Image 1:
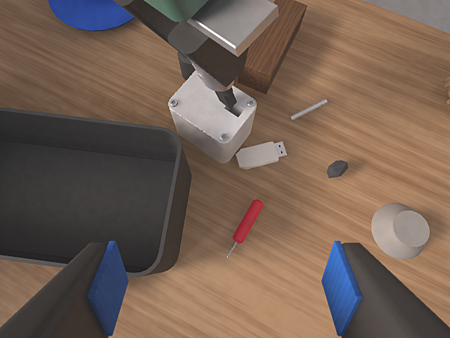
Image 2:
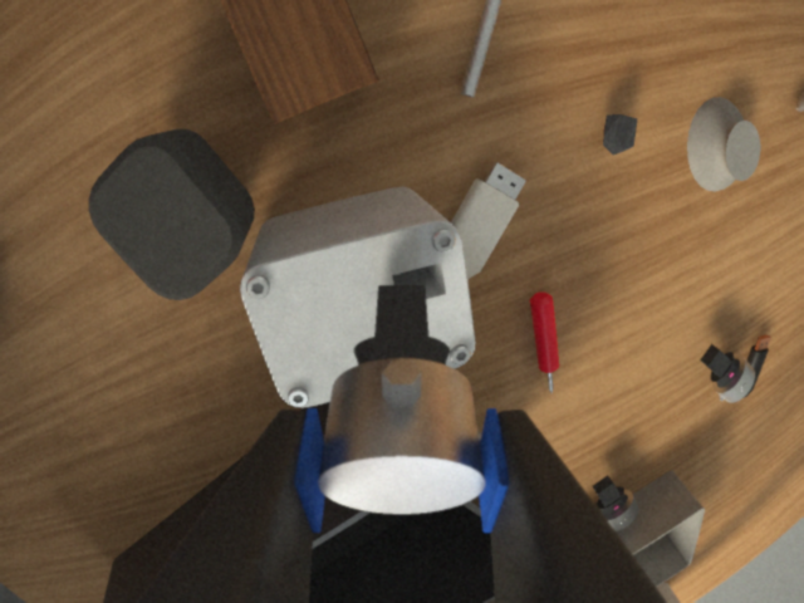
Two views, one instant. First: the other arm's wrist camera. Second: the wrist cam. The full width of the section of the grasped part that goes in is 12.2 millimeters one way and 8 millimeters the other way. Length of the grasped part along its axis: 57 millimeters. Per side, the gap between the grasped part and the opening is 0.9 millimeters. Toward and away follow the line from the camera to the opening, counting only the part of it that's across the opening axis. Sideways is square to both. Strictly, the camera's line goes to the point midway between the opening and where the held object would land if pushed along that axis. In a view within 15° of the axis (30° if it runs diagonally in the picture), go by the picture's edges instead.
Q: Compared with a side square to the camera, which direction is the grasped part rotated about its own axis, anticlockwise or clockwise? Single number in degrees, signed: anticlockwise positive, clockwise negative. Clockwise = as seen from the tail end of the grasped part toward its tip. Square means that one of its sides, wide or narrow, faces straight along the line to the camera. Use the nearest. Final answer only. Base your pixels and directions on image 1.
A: 23
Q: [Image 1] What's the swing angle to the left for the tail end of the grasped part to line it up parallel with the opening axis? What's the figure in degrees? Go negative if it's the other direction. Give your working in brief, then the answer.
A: Tip at (228, 101)
20 mm back along its center line: (221, 88)
If it were straight, that would be at (229, 87)
The difference has a component of 7.3 px to the left
At about 1.37 px/mm, that's 7.3 / 1.37 = 5.3 mm
Its tail end leans asin(5.3 / 20) = 15° that way, so its tip points to the right
=> -15
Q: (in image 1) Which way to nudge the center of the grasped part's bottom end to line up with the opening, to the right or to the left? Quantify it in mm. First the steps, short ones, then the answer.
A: Tip at (228, 101), opening at (234, 108)
Gap along the axis ≈ 4.4 mm
Pushed straight in, it lands at (228, 104)
Its miss has a component of 6.4 px to the left
Scale that way ≈ 1.24 px/mm
Offset = 6.4 / 1.24 = 5.2 mm
=> Right, 5.2 mm
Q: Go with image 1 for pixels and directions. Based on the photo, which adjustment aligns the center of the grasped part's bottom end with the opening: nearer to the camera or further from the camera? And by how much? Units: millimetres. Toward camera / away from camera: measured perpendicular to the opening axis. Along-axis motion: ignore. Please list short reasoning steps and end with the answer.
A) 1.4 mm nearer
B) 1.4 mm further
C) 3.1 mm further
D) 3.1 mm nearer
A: Image 1: tip at (228, 101), opening at (234, 108)
Image 2: tip at (401, 297), opening at (419, 284)
Let g be the gap along the axis, d the offset away from image 1's camera, and s the offset to the right in image 1
s ≈ -5.2 mm
In image 1 it looks 4.7 mm out along the axis: 0.48 g + 0.87 d + 0.02 s = 4.7
In image 2 it looks 0.4 mm out along the axis: 0.45 g - 0.87 d - 0.21 s = 0.4
Solving: g = 4.4 mm, d = 3.1 mm
=> D
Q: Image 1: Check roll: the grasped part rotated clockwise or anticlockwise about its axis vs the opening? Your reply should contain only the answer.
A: Clockwise
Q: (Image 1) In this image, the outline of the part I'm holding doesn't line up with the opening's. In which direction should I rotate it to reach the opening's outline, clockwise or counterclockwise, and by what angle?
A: Counterclockwise, 9°.
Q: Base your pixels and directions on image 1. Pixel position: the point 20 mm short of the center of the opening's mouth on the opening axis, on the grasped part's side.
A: (235, 95)
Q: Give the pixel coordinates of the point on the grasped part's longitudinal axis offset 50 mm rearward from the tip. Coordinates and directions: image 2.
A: (401, 456)
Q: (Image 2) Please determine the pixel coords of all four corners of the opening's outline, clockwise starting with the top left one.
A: (392, 275), (441, 262), (446, 294), (398, 306)
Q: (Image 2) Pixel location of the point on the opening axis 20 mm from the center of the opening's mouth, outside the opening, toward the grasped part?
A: (439, 317)
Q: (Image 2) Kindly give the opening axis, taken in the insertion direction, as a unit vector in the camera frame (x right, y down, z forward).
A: [-0.19, -0.42, 0.89]
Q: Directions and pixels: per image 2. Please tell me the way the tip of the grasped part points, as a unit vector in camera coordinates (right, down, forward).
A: [0.00, -0.58, 0.81]
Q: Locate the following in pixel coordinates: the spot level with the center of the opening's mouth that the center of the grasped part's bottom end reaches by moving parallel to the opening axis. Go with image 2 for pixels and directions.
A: (398, 290)
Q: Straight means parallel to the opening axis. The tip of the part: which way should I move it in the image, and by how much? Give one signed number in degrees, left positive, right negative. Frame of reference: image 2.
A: 15°
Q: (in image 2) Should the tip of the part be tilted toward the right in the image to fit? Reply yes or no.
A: no
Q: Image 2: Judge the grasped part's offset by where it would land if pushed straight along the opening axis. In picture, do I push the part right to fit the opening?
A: Yes
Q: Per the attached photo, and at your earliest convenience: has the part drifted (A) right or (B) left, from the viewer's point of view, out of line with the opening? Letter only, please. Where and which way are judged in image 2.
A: B
